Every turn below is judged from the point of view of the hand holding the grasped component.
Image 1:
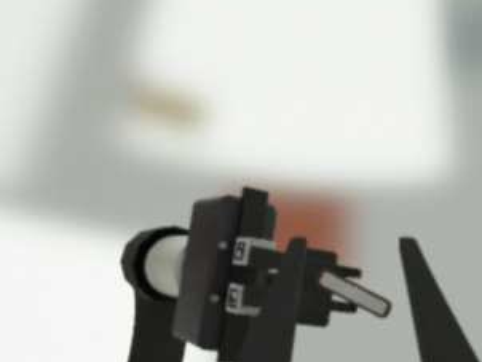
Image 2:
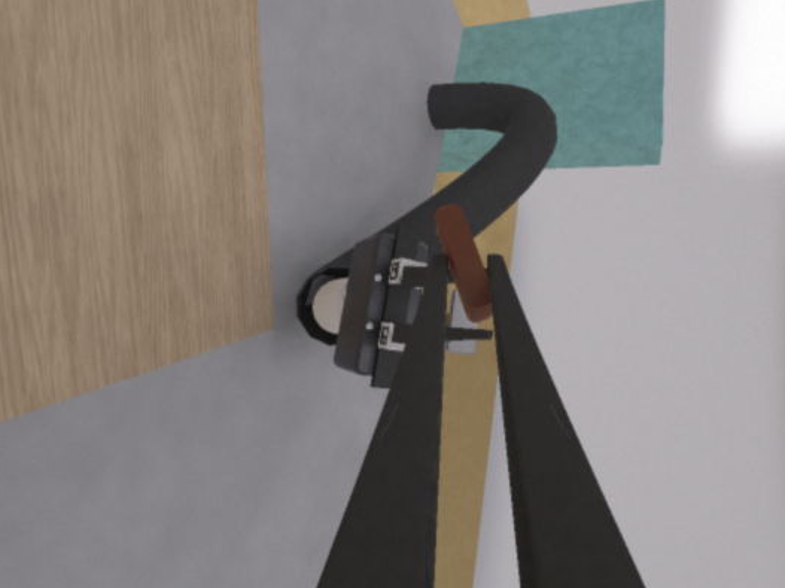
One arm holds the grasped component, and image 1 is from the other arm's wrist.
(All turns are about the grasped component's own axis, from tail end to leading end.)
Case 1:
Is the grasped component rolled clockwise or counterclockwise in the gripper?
Counterclockwise
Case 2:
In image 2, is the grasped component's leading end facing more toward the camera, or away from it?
Away
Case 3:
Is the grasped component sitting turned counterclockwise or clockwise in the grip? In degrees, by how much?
Counterclockwise, 19°
